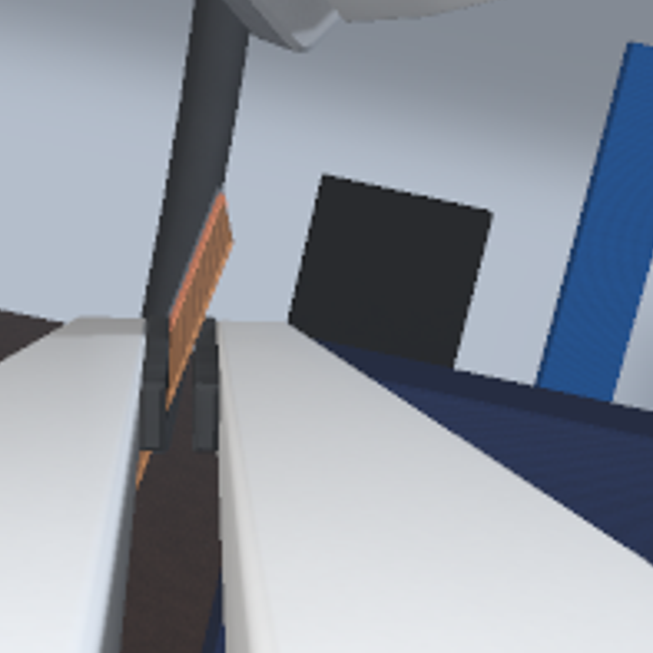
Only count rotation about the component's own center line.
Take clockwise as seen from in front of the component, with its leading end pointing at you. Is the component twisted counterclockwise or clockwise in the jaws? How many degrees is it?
Counterclockwise, 19 degrees

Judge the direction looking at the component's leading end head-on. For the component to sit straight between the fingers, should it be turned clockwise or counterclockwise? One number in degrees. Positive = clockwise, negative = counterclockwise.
19
